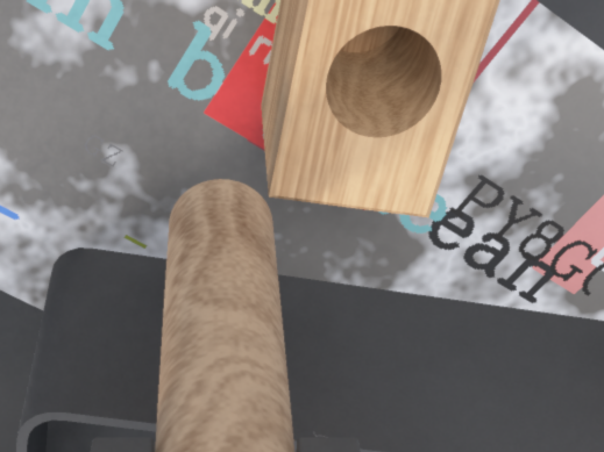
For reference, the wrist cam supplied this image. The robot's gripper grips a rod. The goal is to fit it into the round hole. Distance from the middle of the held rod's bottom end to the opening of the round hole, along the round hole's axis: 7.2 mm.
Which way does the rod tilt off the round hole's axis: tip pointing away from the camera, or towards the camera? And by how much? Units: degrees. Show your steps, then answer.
Tip at (220, 222)
50 mm back along its center line: (223, 358)
If it were straight, that would be at (222, 365)
The difference has a component of 7.1 px towards the camera
At about 4.39 px/mm, that's 7.1 / 4.39 = 1.6 mm
Its tail end leans asin(1.6 / 50) = 2° that way, so its tip points away from the camera
Answer: 2° away
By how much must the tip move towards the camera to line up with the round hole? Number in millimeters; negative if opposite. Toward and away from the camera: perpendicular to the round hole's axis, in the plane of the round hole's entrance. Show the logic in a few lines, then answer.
Tip at (220, 222), round hole at (383, 83)
Gap along the axis ≈ 7.2 mm
Pushed straight in, it lands at (220, 205)
Its miss has a component of 93.2 px away from the camera
Scale that way ≈ 4.33 px/mm
Offset = 93.2 / 4.33 = 21.5 mm
Answer: 21.5
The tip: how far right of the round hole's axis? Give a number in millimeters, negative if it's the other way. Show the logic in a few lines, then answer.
Tip at (220, 222), round hole at (383, 83)
Gap along the axis ≈ 7.2 mm
Pushed straight in, it lands at (220, 205)
Its miss has a component of 177.5 px left
Scale that way ≈ 4.73 px/mm
Offset = 177.5 / 4.73 = 37.5 mm
Answer: -37.5
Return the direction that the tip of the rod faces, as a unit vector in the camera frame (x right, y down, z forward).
[0.00, -0.66, 0.75]
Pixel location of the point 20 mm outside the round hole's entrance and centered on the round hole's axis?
(396, 127)
